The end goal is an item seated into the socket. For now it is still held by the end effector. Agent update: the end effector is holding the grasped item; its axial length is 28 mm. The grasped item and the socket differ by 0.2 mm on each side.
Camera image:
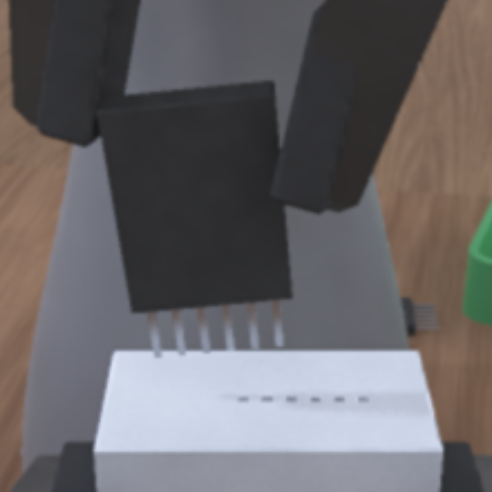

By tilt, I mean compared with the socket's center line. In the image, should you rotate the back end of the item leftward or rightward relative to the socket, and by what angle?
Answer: Rightward, 5°
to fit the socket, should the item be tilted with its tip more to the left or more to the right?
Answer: left
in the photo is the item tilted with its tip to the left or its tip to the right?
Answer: right
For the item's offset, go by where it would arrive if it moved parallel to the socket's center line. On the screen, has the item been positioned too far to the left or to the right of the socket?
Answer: It has been positioned too far to the left.
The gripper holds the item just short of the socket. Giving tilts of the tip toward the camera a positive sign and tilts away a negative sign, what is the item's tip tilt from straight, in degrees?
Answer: -8°
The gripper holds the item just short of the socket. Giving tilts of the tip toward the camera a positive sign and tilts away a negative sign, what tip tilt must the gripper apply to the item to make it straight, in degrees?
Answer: +8°
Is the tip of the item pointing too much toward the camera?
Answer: No
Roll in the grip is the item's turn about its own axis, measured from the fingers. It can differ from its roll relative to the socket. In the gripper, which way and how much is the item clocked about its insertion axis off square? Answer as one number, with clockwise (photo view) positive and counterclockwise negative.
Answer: -15°
